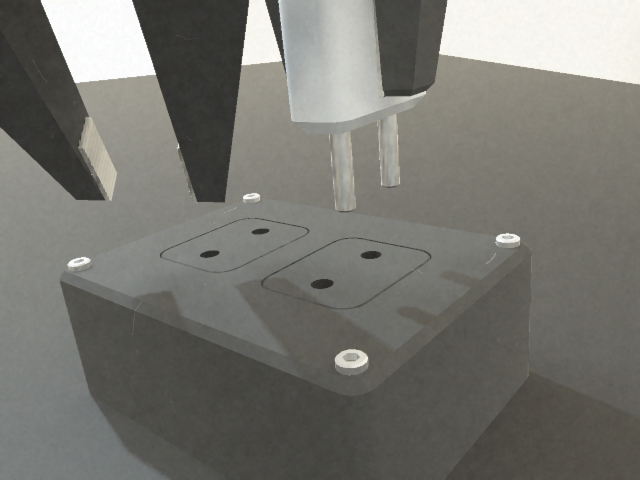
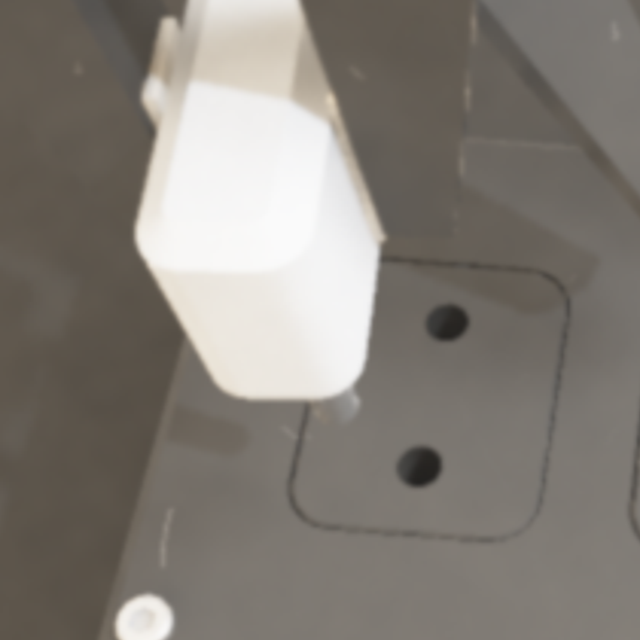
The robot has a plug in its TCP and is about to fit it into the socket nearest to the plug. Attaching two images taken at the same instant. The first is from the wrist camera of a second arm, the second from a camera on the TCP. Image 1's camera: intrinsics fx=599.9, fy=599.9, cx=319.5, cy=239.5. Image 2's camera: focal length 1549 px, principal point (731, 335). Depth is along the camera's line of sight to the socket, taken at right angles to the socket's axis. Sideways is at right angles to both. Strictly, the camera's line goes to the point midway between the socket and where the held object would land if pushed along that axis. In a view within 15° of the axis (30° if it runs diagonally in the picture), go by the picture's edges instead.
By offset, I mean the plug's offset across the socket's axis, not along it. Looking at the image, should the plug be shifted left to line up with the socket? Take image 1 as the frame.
Yes
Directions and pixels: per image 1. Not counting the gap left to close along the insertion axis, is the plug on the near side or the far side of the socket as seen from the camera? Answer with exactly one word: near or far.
near
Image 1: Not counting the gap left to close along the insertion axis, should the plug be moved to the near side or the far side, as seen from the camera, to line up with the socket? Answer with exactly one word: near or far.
far
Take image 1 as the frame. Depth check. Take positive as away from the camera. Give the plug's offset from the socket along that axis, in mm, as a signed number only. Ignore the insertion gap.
-2
